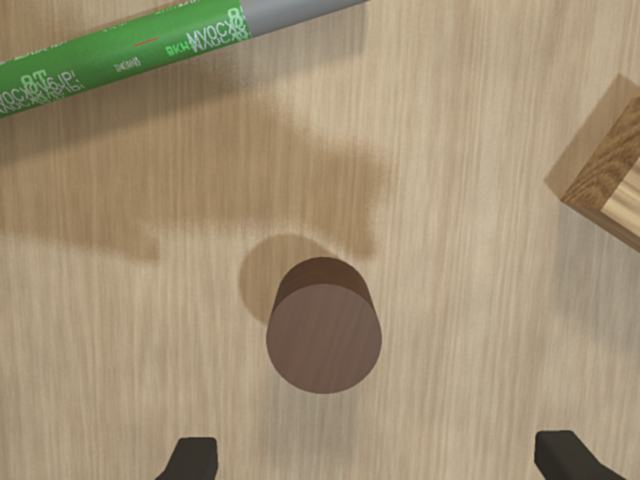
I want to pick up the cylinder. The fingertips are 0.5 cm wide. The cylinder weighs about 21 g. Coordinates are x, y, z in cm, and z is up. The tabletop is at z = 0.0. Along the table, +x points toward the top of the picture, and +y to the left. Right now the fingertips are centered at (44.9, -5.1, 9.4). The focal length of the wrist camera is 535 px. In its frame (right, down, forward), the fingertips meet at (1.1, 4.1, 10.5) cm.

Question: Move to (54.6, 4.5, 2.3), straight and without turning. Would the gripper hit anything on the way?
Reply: No.

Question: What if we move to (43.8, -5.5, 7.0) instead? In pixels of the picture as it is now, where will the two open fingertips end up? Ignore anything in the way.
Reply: (252, 438) and (505, 433)

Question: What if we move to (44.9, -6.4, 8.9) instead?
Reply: (286, 439) and (588, 433)

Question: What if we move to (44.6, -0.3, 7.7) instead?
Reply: (23, 423) and (294, 418)

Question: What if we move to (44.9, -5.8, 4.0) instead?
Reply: (274, 347) and (483, 343)
